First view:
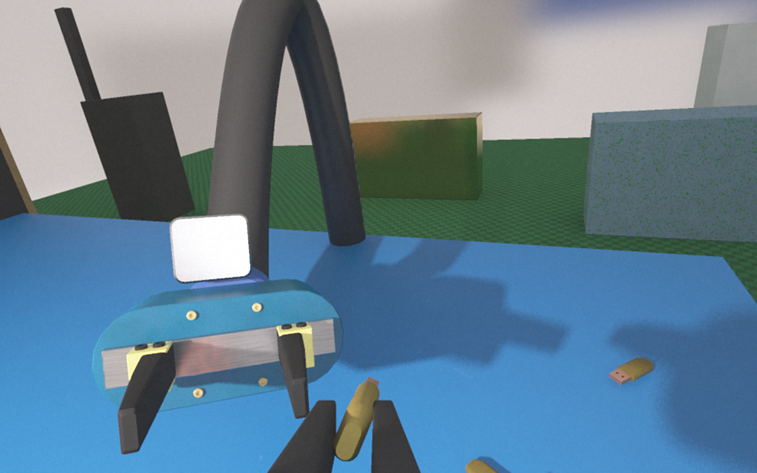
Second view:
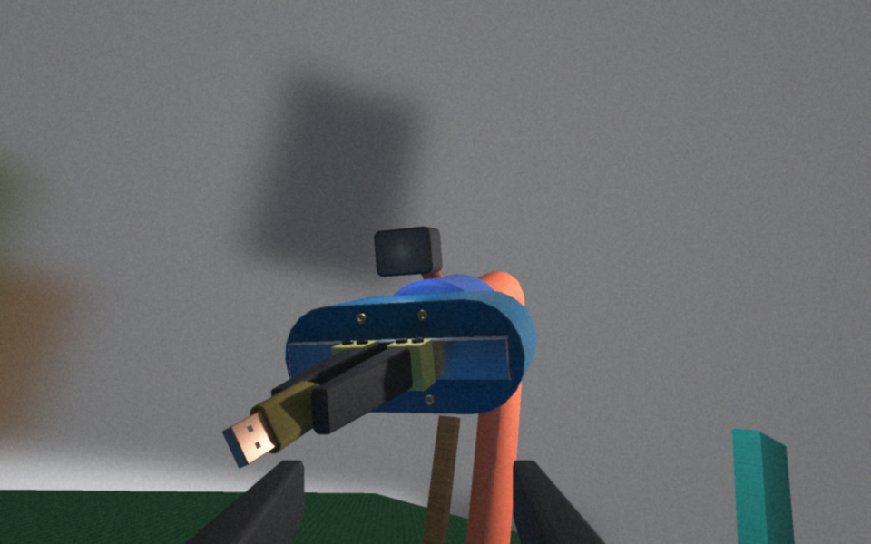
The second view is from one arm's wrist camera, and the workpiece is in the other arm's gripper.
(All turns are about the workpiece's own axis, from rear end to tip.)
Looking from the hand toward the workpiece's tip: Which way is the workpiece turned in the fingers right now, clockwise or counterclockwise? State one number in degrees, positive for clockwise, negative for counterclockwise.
23

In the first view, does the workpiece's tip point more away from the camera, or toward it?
Away

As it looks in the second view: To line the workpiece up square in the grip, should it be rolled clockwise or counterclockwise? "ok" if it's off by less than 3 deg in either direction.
Clockwise

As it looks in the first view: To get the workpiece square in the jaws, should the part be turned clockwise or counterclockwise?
Counterclockwise
